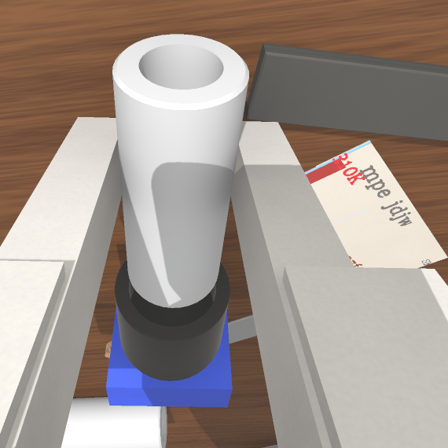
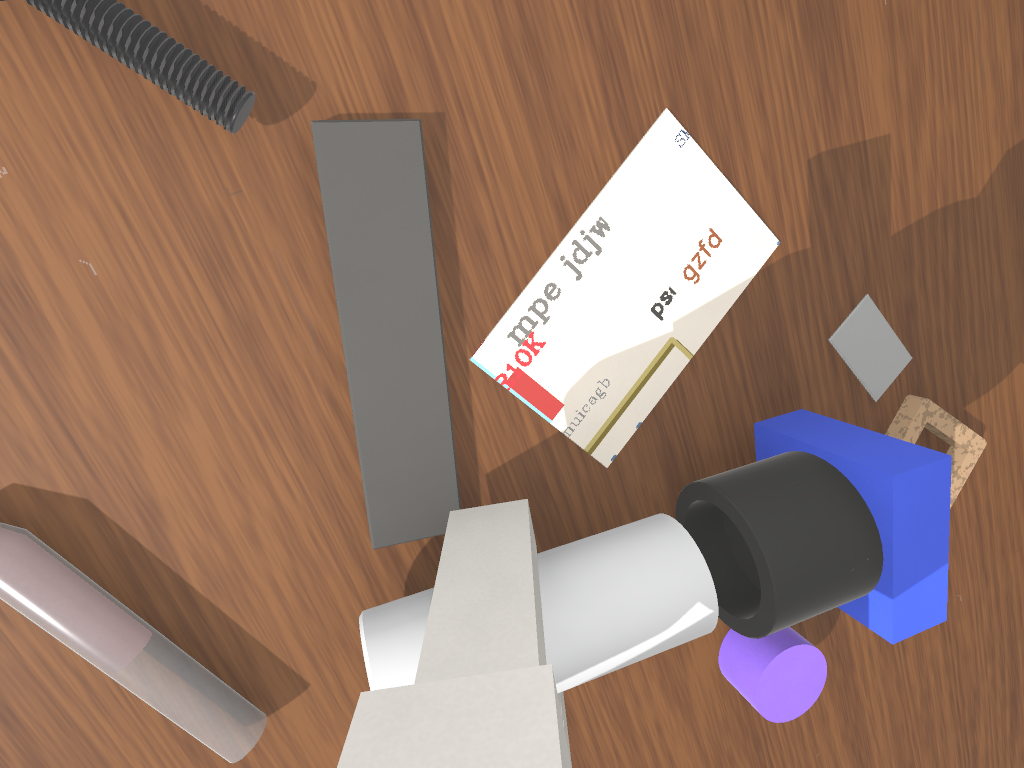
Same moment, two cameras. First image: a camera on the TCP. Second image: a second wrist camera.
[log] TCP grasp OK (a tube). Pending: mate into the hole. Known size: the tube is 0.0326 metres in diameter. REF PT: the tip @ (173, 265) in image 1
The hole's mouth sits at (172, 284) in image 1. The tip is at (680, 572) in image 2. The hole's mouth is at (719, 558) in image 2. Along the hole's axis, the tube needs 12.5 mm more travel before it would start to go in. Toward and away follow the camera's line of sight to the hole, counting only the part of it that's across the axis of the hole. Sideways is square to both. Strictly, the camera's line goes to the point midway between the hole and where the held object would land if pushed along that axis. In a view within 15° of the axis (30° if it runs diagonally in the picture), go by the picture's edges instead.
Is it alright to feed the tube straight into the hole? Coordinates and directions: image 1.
Yes. It's lined up and straight, so slide it straight in.
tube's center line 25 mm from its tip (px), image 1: (175, 221)
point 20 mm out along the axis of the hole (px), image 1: (173, 253)
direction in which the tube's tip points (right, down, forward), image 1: [-0.04, 0.75, 0.66]
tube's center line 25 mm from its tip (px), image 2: (597, 602)
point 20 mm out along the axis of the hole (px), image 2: (656, 581)
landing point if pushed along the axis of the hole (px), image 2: (719, 558)
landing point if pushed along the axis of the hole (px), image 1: (172, 284)

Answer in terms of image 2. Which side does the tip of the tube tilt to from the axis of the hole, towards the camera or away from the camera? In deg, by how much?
0°
